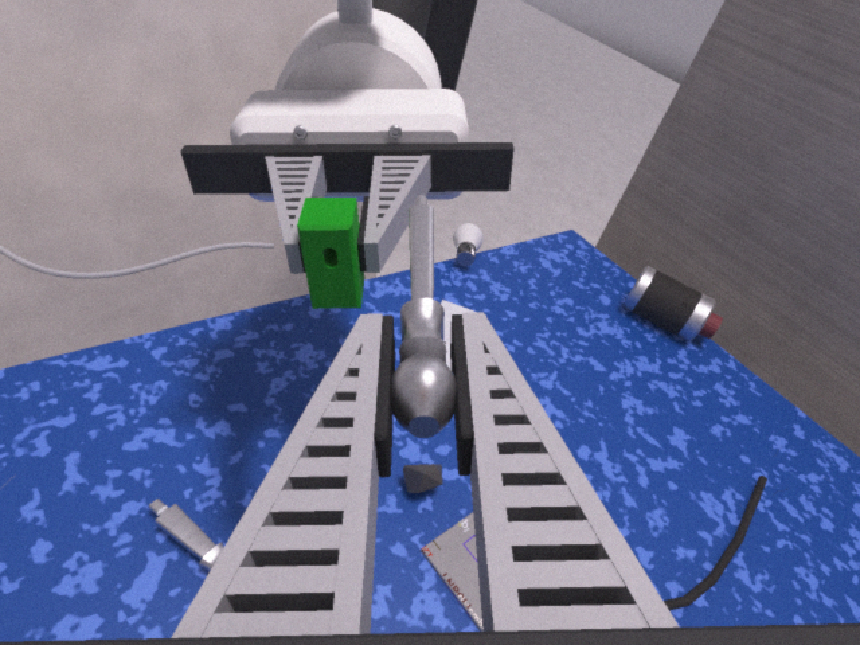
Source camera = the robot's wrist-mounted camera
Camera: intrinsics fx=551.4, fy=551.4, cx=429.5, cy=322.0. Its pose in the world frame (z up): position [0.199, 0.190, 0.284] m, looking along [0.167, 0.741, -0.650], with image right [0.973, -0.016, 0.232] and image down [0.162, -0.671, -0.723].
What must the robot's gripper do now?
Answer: Tilt the grasped component's tail end 4 degrees toward the camera, pivoting on its tip. Move the grasped component 21.5 mm left and 25.6 mm away from the camera. Then push it straight in.

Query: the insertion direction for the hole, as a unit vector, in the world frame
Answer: [0.00, 1.00, -0.02]

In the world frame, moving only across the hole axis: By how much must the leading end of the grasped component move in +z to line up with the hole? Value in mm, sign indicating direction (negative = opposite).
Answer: -27.1

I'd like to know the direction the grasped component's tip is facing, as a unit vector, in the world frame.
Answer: [-0.01, 1.00, 0.05]

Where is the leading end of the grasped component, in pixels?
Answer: [421, 205]

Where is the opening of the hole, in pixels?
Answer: [330, 258]

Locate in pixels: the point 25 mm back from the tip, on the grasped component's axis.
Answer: [422, 272]

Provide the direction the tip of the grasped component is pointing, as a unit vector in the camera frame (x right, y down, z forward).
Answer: [-0.02, -0.71, 0.71]

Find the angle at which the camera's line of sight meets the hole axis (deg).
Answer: 36

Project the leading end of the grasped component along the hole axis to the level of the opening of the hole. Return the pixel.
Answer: [420, 185]

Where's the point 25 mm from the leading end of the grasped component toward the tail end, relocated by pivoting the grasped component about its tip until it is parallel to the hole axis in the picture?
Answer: [422, 266]
